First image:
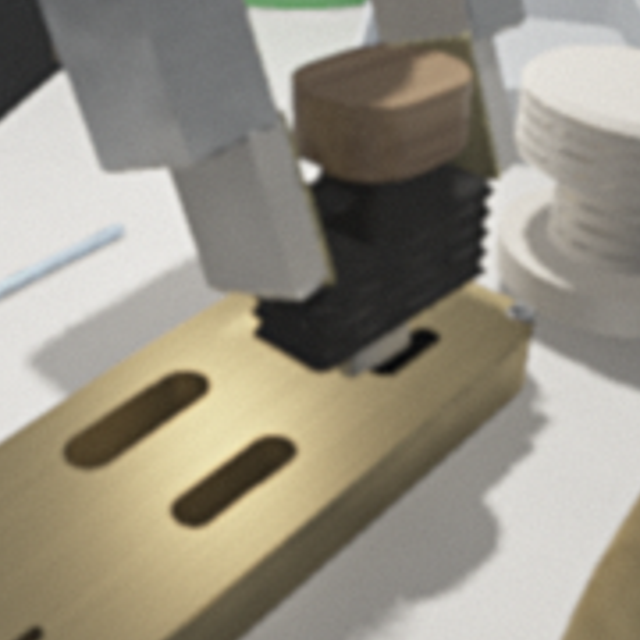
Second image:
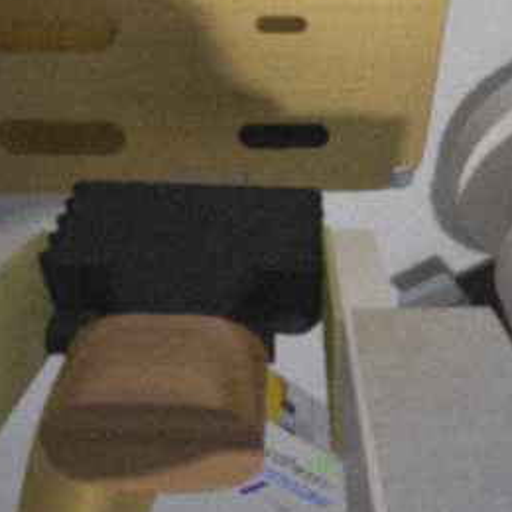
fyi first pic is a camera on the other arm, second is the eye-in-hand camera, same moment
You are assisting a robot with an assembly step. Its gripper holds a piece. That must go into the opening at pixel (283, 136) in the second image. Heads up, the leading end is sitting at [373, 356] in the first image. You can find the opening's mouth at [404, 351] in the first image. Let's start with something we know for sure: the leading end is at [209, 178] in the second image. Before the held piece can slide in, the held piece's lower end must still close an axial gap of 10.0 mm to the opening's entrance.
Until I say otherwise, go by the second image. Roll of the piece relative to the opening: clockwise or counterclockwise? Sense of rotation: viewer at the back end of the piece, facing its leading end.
clockwise
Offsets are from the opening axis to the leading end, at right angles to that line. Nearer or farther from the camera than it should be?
farther
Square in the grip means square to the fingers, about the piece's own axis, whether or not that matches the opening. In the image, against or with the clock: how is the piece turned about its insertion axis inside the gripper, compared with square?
with the clock
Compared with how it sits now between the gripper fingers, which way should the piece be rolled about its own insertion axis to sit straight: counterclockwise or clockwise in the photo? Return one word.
counterclockwise
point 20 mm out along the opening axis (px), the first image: [409, 270]
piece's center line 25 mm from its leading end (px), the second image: [192, 265]
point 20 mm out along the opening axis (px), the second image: [282, 193]
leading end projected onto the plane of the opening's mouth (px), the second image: [215, 151]
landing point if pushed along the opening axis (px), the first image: [371, 396]
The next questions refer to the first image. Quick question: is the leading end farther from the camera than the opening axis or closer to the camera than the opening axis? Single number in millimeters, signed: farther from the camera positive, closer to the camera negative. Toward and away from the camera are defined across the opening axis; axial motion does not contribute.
-15.1
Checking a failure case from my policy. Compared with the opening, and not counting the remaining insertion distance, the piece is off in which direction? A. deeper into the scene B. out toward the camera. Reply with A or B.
B
